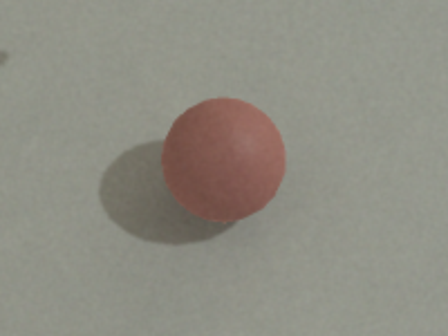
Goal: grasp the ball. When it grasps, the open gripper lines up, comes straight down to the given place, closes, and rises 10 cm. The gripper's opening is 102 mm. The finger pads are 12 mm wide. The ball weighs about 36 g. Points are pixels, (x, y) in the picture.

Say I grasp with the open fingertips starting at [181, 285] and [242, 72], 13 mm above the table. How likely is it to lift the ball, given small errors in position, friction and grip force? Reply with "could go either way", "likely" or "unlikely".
likely
